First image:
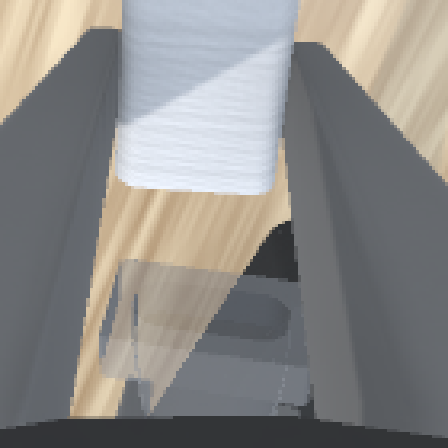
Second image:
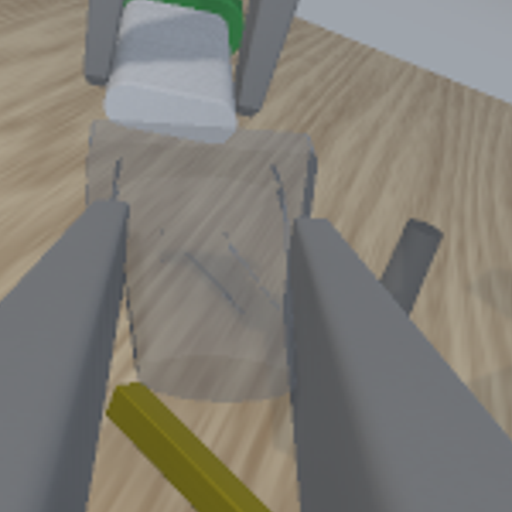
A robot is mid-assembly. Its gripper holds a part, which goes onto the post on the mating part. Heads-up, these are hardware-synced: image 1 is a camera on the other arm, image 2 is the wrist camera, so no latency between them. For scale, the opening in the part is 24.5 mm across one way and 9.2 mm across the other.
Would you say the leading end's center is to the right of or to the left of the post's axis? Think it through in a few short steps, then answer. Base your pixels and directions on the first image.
Leading end at [212, 310], post at [195, 173]
Gap along the axis ≈ 26.9 mm
Pushed straight on, it lands at [226, 178]
Its miss has a component of 31.3 px to the right
Scale that way ≈ 7.06 px/mm
Offset = 31.3 / 7.06 = 4.4 mm
Final answer: Right
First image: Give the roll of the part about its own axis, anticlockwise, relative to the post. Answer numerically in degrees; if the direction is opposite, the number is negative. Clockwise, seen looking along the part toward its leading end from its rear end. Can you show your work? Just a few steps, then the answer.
Across its leading end, its midline runs from [109, 295] to [316, 325]
Matched to the post, that would run from [107, 306] to [316, 314]
So it's rolled about 7° anticlockwise
Final answer: 7
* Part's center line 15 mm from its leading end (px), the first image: [208, 374]
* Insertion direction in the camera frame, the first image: [0.07, -0.85, -0.52]
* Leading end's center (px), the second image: [197, 178]
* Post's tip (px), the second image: [170, 114]
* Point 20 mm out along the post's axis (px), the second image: [168, 158]
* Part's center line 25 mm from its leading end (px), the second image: [204, 255]
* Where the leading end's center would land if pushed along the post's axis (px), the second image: [196, 116]
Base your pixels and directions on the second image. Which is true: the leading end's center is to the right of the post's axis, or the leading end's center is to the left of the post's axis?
Right
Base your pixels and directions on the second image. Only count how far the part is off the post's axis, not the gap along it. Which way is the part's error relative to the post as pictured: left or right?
Right
